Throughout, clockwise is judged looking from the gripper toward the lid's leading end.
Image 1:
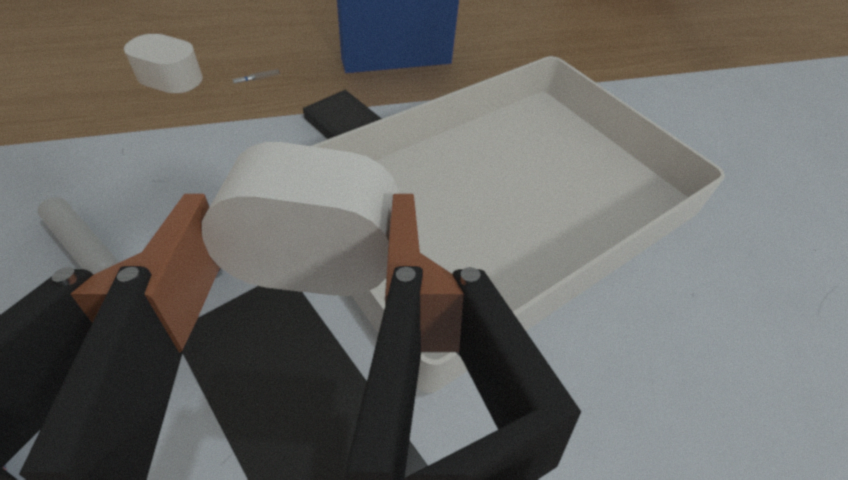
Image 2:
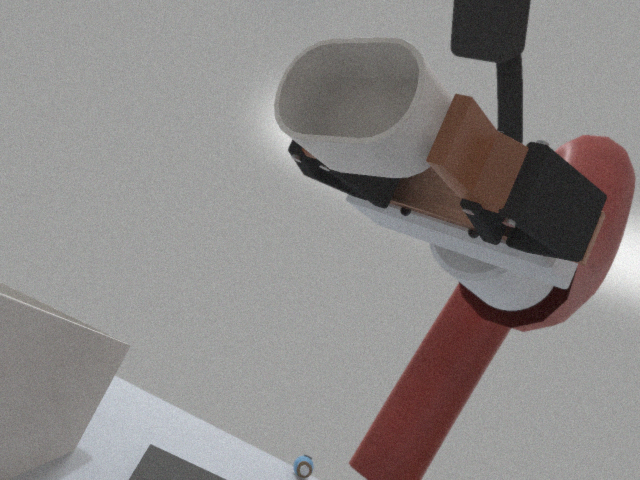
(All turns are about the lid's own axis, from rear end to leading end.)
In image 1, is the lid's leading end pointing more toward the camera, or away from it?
away
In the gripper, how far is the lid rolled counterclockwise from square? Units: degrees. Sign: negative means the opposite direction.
-9
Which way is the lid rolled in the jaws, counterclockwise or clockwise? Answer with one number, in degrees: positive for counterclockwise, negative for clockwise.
-9
